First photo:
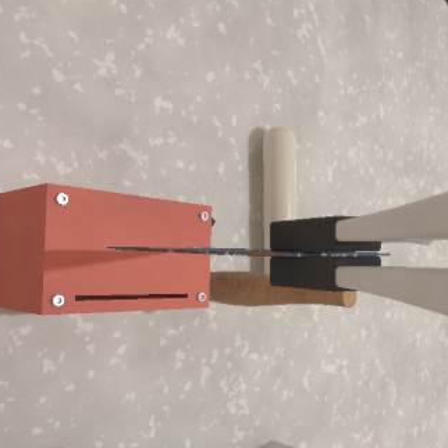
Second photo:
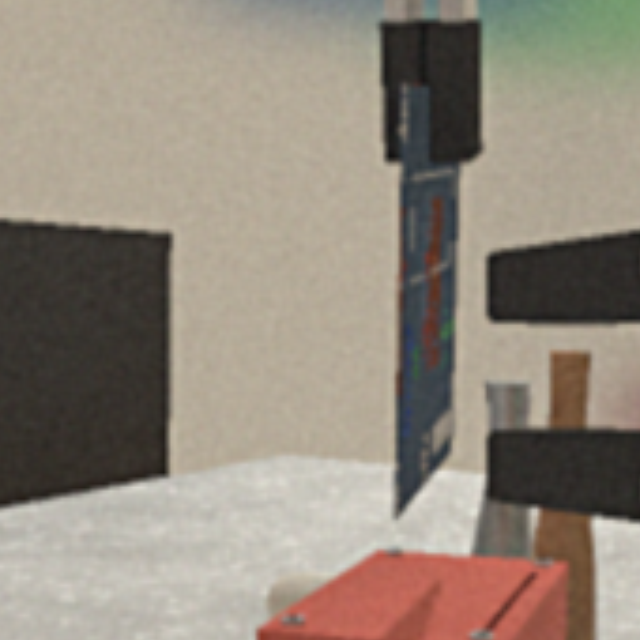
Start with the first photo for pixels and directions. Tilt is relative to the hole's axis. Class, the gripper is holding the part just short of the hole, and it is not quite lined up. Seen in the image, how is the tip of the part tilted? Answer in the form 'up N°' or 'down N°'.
up 2°

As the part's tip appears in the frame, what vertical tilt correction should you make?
Tip tilted down

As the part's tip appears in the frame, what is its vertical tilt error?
Tip tilted up

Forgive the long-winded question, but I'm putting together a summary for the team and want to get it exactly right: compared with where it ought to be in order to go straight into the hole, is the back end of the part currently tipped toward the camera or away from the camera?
Toward

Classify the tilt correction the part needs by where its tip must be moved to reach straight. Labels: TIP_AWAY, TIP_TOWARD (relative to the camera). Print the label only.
TIP_TOWARD

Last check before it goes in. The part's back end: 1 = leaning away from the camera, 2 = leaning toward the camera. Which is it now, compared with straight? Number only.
2

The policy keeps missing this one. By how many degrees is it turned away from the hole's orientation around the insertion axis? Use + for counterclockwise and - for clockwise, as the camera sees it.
2°

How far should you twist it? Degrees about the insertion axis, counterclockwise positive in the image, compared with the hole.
-2

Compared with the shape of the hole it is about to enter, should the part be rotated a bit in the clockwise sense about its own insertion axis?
Yes

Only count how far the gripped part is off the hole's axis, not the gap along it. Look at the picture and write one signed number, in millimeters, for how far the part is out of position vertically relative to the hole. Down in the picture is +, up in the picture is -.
-20.6 mm

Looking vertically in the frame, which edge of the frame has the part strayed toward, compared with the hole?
The top edge
